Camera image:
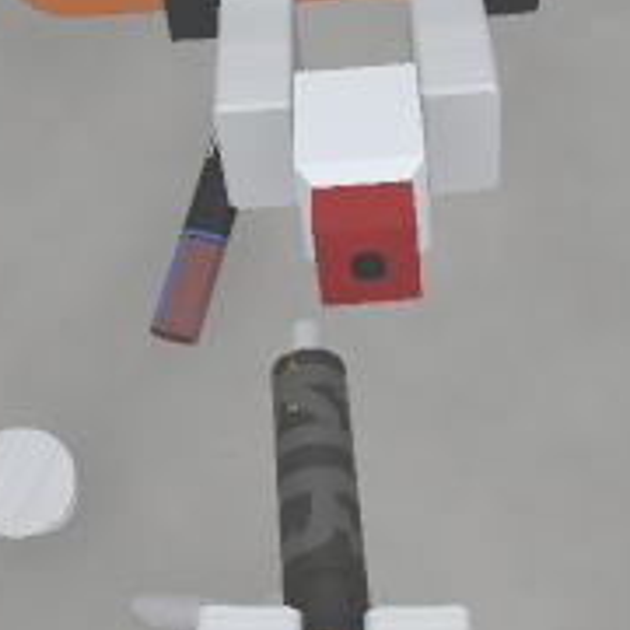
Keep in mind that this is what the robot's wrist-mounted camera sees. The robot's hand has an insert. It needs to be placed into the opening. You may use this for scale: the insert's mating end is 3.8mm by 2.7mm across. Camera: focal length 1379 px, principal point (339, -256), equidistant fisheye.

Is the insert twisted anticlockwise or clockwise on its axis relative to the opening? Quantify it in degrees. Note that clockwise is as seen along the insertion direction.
Can't tell exactly from this view: probably between 25° clockwise and 7° anticlockwise. I'd look again from closer, or from another side.
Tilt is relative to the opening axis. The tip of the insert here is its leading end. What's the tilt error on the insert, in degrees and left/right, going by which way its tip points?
2° left
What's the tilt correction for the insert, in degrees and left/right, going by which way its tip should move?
2° right
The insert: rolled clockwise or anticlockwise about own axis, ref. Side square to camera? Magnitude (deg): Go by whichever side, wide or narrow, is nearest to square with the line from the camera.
Unclear from this view: somewhere between 11° clockwise and 21° anticlockwise. I'd look again from closer, or from another side.
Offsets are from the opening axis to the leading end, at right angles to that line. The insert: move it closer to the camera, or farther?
Closer
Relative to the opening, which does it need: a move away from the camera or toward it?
toward
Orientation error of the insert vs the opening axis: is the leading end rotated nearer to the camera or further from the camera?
nearer
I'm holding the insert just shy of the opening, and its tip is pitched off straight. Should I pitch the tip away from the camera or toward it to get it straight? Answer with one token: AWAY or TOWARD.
AWAY
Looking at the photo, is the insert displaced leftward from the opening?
Yes
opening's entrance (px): (368, 267)
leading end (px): (305, 330)
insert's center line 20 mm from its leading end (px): (319, 508)
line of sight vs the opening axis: 49°
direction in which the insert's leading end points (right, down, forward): [-0.08, -0.54, 0.84]
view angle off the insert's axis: 57°
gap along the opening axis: 2.3 mm
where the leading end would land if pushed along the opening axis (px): (305, 312)
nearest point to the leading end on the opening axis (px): (369, 285)
